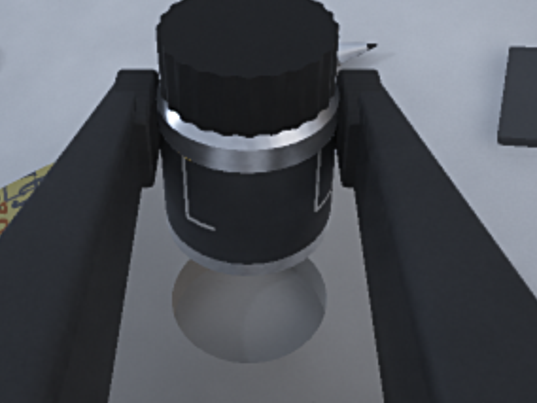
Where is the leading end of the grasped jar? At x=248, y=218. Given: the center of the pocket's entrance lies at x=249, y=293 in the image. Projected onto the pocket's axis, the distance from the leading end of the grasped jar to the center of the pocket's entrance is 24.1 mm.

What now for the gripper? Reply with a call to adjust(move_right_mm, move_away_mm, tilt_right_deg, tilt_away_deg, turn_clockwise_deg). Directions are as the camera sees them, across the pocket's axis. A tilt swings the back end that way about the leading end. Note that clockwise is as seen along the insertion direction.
adjust(0.0, 0.2, 0, 0, 0)
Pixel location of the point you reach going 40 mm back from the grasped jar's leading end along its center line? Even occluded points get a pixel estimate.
x=247, y=58
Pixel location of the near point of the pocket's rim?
x=250, y=363
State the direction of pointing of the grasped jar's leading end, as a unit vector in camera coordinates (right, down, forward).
[0.00, 0.85, 0.53]
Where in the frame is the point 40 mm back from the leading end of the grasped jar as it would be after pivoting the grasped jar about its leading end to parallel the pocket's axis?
x=246, y=58
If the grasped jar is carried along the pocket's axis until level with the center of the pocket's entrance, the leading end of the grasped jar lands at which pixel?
x=249, y=294
